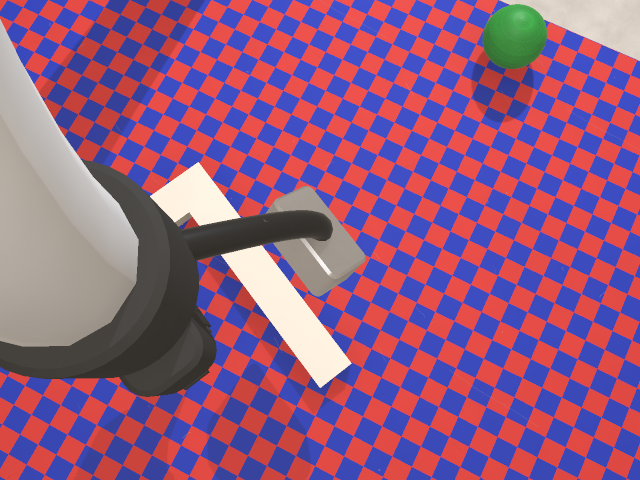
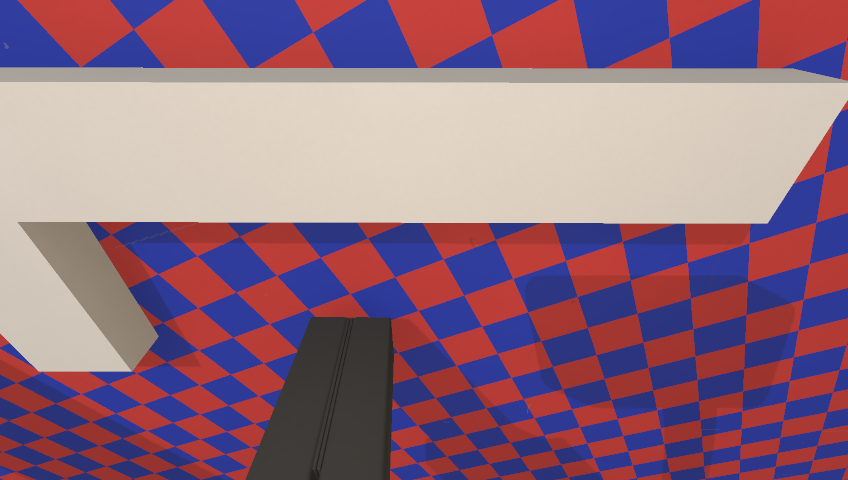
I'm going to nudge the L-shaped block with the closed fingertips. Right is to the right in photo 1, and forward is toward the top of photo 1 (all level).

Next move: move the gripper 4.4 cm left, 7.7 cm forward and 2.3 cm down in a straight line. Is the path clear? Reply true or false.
false
